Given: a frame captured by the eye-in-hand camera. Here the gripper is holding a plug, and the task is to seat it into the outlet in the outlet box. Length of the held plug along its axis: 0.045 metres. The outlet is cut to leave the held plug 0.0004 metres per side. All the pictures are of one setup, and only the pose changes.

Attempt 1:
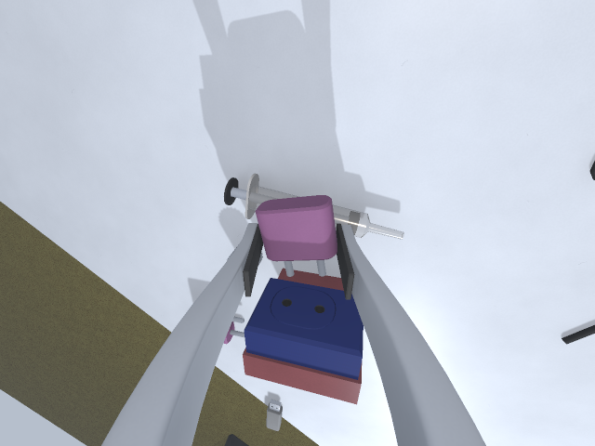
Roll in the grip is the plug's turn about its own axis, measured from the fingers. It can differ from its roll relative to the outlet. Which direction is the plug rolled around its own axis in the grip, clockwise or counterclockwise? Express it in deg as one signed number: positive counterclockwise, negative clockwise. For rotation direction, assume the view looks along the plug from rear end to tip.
-11
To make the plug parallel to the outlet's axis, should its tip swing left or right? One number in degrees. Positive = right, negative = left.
-11
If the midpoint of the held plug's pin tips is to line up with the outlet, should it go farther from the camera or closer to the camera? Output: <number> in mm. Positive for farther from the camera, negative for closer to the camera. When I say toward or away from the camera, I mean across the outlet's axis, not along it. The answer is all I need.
-11.2
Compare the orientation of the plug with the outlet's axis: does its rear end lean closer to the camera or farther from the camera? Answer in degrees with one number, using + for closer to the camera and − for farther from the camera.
-3
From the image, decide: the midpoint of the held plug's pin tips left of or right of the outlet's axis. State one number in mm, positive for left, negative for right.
-1.3
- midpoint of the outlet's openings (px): (303, 305)
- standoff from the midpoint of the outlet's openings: 13.0 mm

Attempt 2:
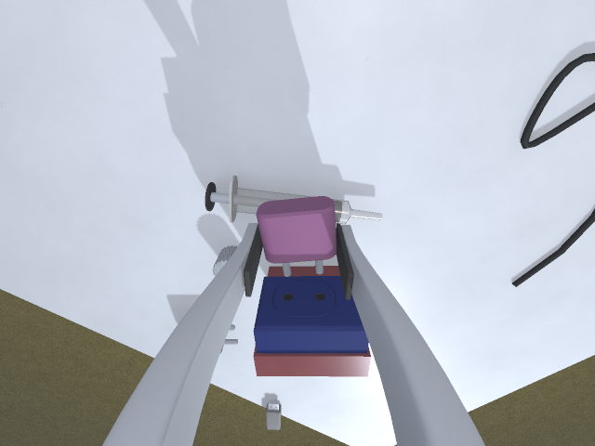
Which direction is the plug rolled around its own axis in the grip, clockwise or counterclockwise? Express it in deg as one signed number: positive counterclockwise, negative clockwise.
0
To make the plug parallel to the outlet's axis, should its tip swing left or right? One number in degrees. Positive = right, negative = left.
-5
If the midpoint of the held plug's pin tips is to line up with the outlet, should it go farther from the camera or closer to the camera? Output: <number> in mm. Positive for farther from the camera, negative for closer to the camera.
-7.3
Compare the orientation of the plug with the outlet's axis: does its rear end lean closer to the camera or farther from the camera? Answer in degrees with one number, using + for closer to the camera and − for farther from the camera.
1
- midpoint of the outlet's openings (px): (304, 296)
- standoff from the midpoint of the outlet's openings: 11.1 mm
